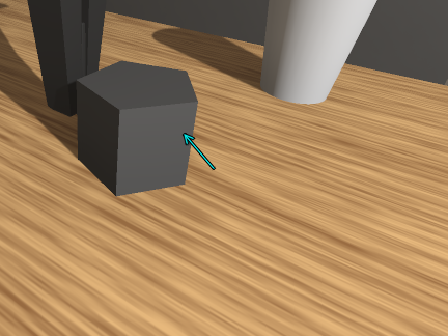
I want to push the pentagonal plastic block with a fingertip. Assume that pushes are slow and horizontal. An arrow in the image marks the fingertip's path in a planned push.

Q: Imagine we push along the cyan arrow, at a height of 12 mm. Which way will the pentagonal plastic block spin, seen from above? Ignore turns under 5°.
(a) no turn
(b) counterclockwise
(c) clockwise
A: b
